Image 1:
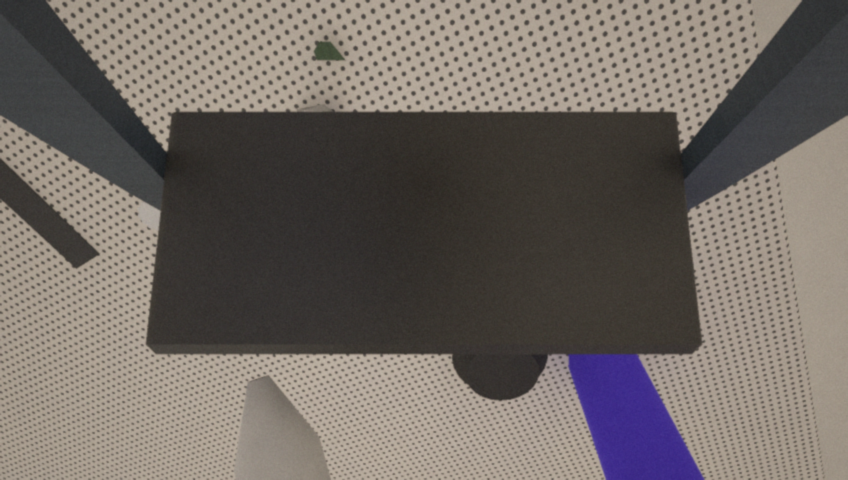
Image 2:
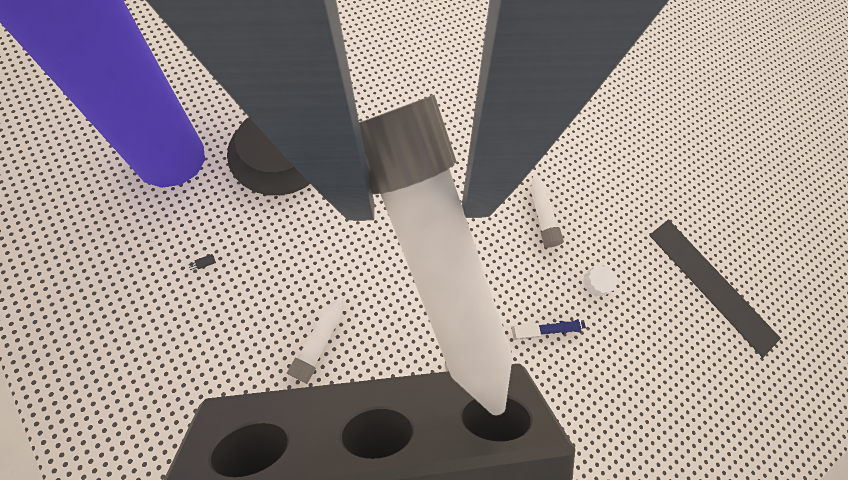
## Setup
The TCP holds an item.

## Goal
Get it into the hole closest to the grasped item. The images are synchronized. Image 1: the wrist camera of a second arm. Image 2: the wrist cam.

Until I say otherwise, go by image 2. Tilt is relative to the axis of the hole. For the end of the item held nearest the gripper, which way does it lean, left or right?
left

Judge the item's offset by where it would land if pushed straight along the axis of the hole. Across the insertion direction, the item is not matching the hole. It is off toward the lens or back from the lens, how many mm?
Toward the lens, 4.0 mm.

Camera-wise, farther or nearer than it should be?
Nearer

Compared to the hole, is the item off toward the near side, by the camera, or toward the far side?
Toward the near side, 4.0 mm.
